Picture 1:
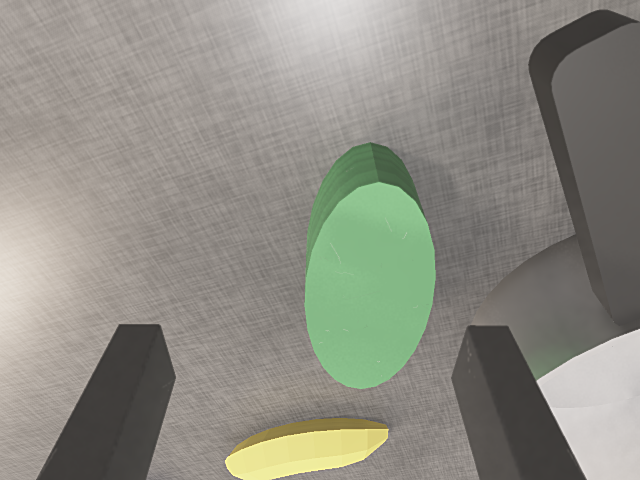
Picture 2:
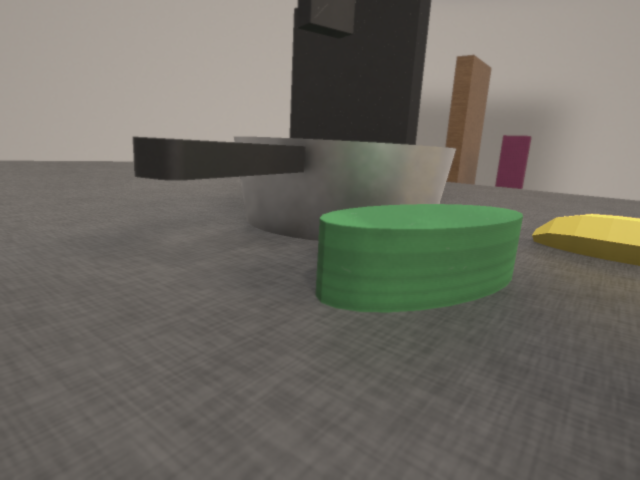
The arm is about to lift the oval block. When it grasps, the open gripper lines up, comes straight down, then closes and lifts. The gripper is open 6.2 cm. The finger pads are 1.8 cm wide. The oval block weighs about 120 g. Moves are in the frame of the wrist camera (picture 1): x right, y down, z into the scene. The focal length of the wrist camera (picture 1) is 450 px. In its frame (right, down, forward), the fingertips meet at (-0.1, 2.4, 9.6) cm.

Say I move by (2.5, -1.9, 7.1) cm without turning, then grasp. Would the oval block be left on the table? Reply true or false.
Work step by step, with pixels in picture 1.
Open fingertips: (299, 254) and (465, 255)
Their height above the table: 2.6 cm
Way in: clear.
The fingers overlap it by 0.4 cm from their tips.
Width at the pads: 4.8 cm
Once gripped, the pads press on it about 5° from head-on.
Weight: about 120 g
Center of mass: (365, 279), 2.2 cm horizontally from the middle of where it's gripped
The pads can hold that.
Answer: false

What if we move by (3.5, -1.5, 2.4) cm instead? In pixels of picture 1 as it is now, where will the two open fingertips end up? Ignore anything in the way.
(331, 272) and (562, 274)

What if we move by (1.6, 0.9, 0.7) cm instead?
(250, 384) and (520, 384)
